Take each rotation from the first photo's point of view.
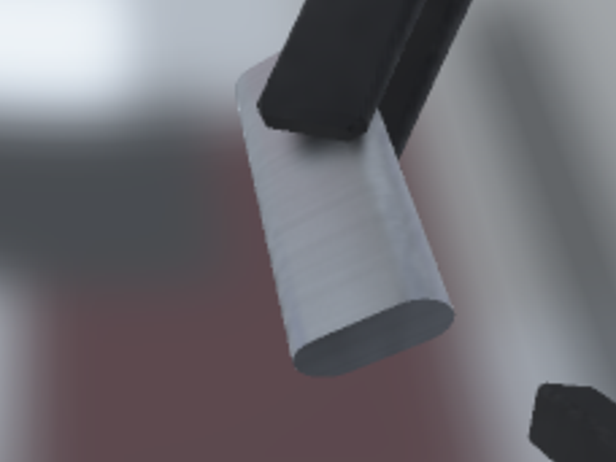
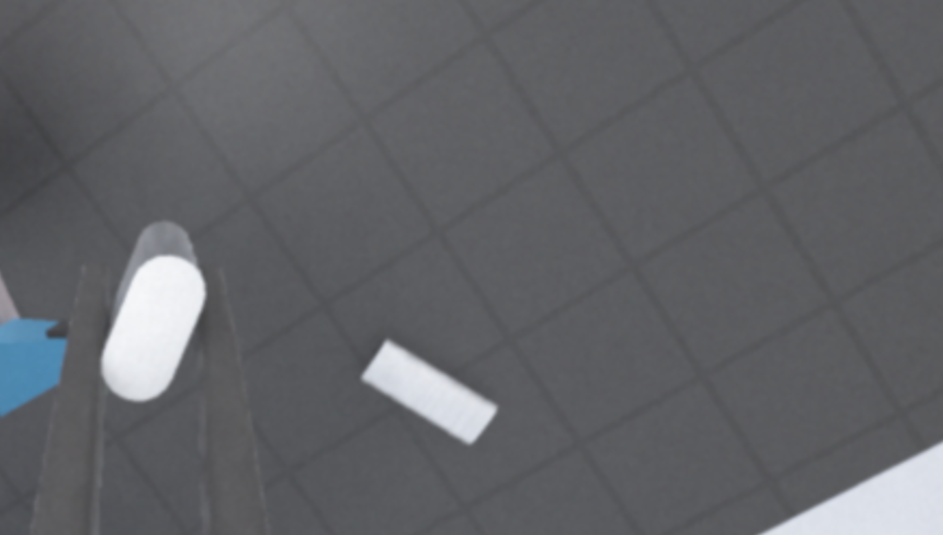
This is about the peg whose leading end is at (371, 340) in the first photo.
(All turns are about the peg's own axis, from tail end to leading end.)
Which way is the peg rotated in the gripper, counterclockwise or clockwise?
counterclockwise
